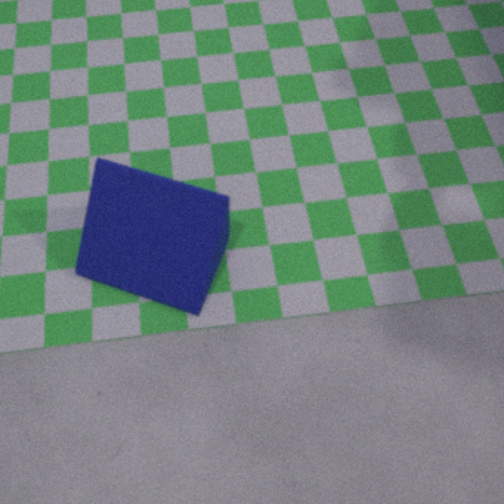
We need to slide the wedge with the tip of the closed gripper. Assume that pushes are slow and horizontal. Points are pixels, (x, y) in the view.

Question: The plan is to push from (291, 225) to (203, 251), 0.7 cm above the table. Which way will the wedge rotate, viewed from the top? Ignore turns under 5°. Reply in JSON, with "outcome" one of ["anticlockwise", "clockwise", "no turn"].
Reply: {"outcome": "clockwise"}
